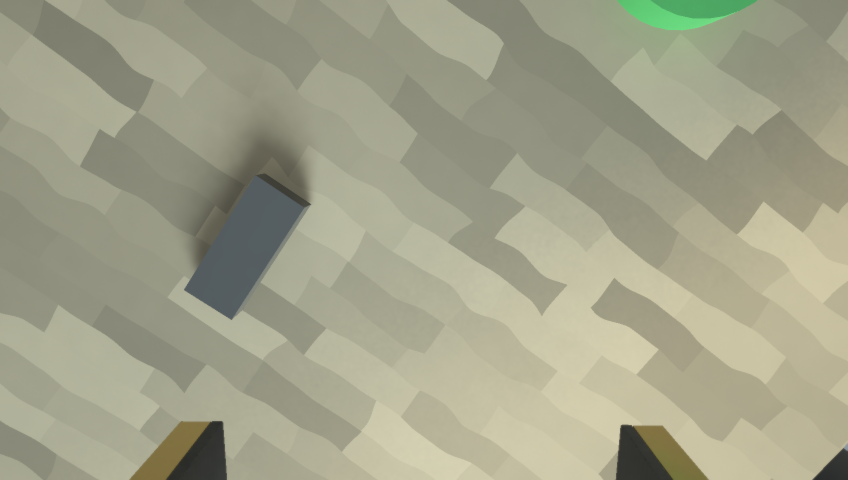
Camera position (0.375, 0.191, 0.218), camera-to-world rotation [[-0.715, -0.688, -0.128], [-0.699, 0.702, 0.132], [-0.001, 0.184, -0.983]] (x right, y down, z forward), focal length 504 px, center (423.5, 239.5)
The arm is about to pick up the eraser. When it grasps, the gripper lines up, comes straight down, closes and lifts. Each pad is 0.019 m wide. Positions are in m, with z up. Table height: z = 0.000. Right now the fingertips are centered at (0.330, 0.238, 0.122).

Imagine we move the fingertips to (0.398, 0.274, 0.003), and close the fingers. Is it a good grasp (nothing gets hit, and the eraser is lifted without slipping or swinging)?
Yes

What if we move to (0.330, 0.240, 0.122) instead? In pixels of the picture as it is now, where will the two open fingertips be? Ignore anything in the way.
(220, 466) and (609, 469)

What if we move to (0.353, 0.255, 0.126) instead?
(76, 454) and (484, 458)

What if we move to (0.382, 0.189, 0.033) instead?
(299, 127) and (528, 129)

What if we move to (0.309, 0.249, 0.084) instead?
(305, 449) and (585, 451)

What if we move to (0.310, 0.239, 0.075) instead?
(333, 409) and (600, 411)

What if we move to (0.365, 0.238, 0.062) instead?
(215, 275) and (472, 277)

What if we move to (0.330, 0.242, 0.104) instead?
(244, 425) and (576, 428)
